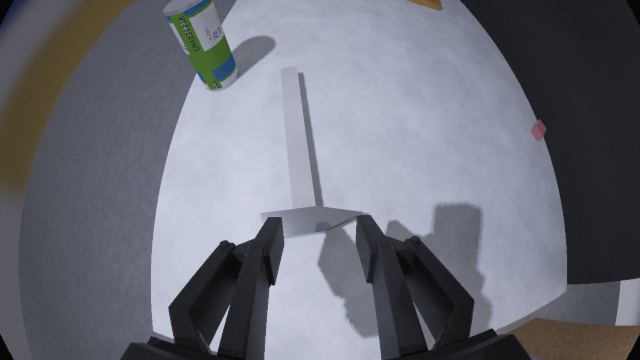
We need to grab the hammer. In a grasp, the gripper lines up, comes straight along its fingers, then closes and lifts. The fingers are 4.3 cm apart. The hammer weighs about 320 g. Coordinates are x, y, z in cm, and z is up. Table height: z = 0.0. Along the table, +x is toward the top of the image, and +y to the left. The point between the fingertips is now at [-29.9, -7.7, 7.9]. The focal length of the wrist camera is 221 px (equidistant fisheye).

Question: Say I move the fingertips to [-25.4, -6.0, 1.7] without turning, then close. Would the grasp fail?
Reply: No.

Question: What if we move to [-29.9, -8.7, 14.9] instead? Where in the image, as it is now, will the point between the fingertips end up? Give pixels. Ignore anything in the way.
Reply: [356, 206]

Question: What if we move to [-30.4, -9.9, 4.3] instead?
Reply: [349, 241]

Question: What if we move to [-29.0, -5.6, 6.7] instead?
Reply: [288, 218]

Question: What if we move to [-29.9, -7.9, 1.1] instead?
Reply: [322, 238]
